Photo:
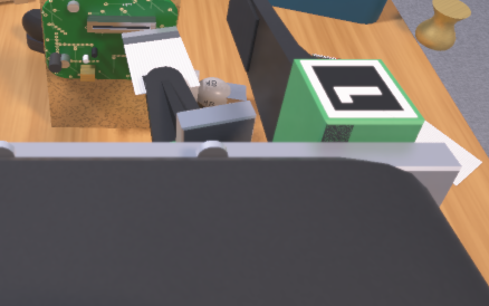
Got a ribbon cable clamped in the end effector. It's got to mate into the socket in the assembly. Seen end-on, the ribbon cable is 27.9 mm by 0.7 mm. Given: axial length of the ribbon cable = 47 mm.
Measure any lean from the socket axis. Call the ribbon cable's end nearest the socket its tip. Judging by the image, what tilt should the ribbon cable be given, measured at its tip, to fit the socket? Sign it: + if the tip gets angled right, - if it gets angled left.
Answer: 7.2°
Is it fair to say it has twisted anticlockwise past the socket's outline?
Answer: Yes
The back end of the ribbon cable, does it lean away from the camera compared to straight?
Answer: No
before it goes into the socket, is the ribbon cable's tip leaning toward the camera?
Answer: no
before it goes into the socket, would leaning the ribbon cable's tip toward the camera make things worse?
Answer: no
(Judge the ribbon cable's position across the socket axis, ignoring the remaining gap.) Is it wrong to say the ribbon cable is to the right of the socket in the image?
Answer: No
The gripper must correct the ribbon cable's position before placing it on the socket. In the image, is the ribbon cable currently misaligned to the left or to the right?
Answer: To the right
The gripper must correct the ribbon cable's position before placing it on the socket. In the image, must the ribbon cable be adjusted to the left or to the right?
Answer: To the left
